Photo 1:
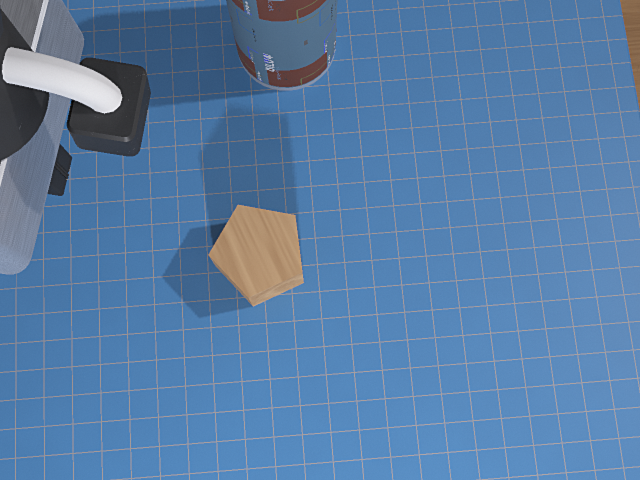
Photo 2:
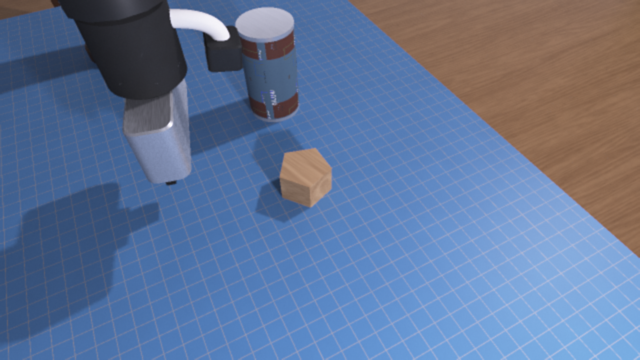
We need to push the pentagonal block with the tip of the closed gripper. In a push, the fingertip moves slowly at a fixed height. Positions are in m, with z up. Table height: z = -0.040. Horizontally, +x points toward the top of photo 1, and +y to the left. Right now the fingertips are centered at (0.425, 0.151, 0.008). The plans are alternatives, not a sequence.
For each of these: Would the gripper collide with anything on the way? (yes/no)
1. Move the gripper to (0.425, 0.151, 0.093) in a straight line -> no
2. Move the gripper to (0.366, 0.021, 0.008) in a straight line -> no
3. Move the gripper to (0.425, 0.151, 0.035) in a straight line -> no
